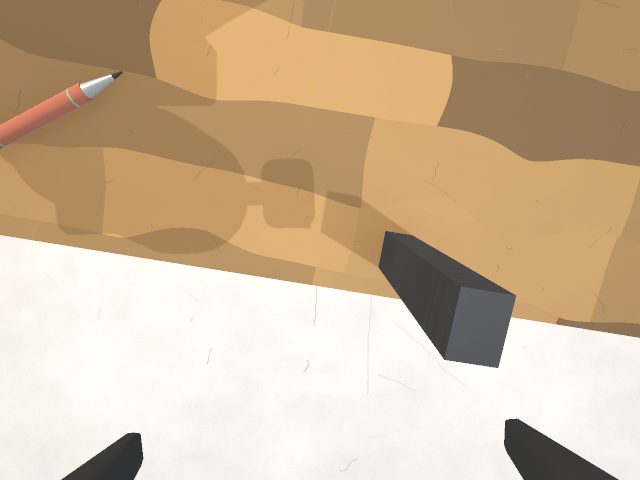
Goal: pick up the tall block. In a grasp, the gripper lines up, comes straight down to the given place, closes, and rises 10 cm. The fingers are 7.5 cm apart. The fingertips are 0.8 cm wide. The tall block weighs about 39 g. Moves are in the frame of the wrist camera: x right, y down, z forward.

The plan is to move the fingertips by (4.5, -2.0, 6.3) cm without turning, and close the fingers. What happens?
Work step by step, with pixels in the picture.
Open fingertips: (343, 300) and (549, 293)
Their height above the table: 9.0 cm
Way in: clear.
The fingers overlap it by 3.1 cm from their tips.
Width at the pads: 1.8 cm
Once gripped, the pads press on it head-on.
Weight: about 39 g
Center of mass: (423, 276), 0.0 cm horizontally from the middle of where it's gripped
The pads can hold that.
Answer: It's held firmly, and lifts cleanly.
